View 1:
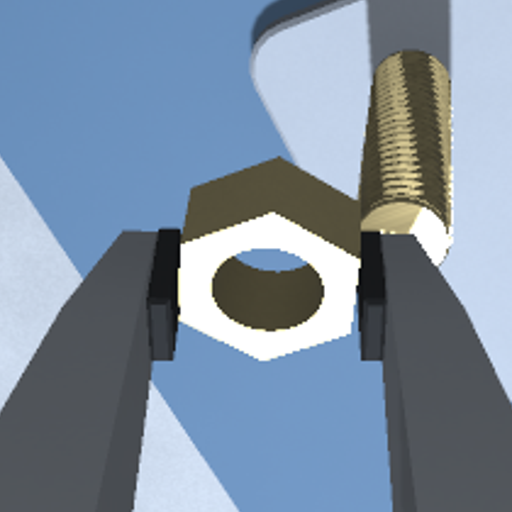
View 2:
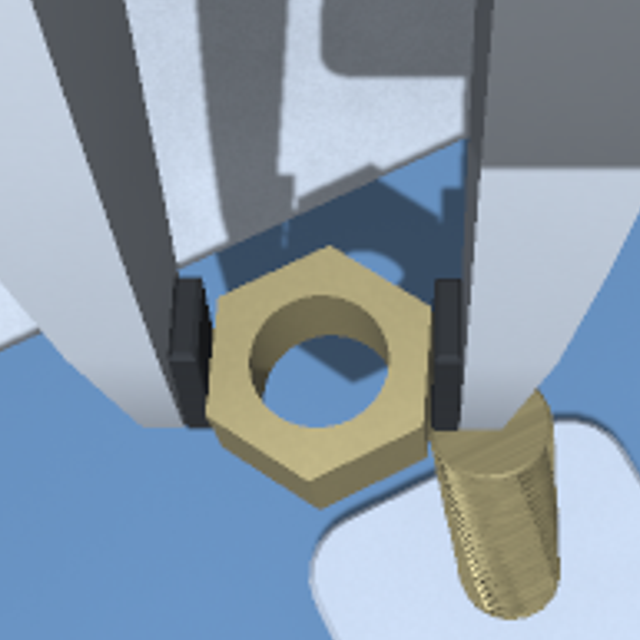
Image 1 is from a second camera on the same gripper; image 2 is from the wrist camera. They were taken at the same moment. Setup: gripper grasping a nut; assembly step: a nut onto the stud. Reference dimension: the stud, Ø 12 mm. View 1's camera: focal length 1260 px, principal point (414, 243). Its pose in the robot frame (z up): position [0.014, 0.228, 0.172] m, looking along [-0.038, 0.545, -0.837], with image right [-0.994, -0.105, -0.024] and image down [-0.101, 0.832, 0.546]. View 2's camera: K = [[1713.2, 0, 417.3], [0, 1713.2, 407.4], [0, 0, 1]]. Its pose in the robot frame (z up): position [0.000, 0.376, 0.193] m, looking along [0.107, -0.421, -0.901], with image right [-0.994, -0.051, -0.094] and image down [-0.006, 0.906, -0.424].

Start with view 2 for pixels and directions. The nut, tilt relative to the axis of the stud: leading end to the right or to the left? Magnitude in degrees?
left, 1°
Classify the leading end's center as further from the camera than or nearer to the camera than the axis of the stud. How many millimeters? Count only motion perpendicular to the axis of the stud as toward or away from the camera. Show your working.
View 2: leading end at (329, 397), stud at (489, 422)
View 1: leading end at (273, 231), stud at (401, 241)
Let g be the gap along the axis, d the offset away from view 2's camera, and s the offset to the right in view 2
s ≈ -14.2 mm
In view 2 it looks 4.3 mm out along the axis: 0.42 g + 0.9 d + 0.09 s = 4.3
In view 1 it looks -0.3 mm out along the axis: 0.55 g - 0.82 d - 0.17 s = -0.3
Solving: g = 2.5 mm, d = 5.0 mm
Final answer: further, 5.0 mm
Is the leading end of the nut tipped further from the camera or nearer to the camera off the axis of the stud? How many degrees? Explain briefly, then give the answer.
Leading end at (329, 397)
10 mm back along its center line: (319, 361)
If it were straight, that would be at (314, 348)
The difference has a component of 13.0 px nearer to the camera
At about 9.94 px/mm, that's 13.0 / 9.94 = 1.3 mm
Its tail end leans asin(1.3 / 10) = 7° that way, so its leading end points further from the camera
Final answer: further, 7°
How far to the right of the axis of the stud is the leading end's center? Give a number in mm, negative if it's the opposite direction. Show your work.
Leading end at (329, 397), stud at (489, 422)
Gap along the axis ≈ 2.5 mm
Pushed straight on, it lands at (333, 408)
Its miss has a component of 149.3 px to the left
Scale that way ≈ 10.54 px/mm
Offset = 149.3 / 10.54 = 14.2 mm
Final answer: -14.2
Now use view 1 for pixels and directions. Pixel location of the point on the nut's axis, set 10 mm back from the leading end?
(267, 289)
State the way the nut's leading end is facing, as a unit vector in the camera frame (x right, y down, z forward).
[-0.02, -0.65, 0.76]
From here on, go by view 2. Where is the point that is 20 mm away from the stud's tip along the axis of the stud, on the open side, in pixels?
(476, 322)
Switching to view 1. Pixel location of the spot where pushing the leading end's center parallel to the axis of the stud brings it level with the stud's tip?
(276, 219)
